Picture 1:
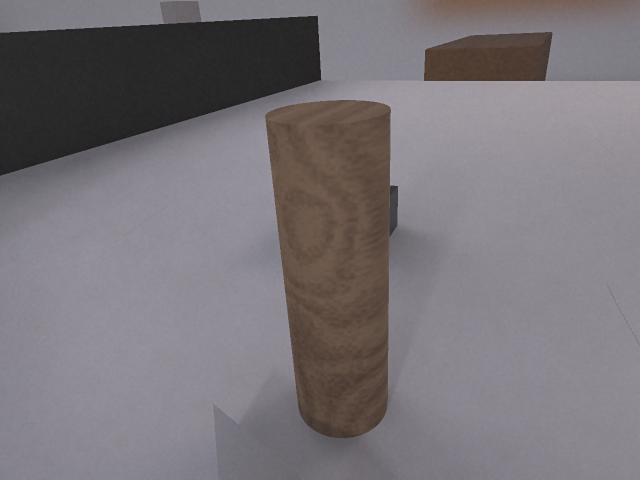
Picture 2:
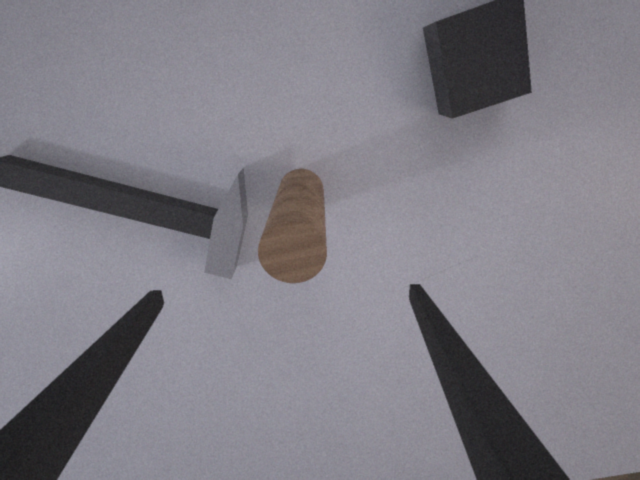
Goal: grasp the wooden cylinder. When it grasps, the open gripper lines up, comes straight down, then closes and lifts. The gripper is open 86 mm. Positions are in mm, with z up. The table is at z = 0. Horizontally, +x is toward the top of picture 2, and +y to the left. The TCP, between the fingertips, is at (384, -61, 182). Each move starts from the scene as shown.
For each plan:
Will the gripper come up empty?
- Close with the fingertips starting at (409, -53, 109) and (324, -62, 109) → No
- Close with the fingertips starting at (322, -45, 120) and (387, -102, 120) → Yes
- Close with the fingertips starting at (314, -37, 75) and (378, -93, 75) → Yes
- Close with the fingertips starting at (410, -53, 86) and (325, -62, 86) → No
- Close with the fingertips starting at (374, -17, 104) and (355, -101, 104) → No
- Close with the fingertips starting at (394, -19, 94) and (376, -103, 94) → Yes
